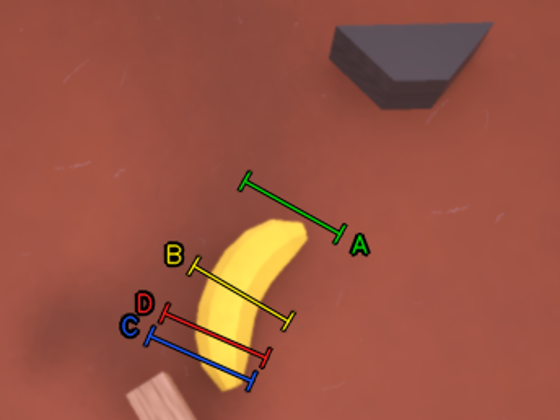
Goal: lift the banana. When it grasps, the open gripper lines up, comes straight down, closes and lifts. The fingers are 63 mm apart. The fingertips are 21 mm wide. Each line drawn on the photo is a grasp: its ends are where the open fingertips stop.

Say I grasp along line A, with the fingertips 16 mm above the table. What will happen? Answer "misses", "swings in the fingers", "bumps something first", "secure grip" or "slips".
slips
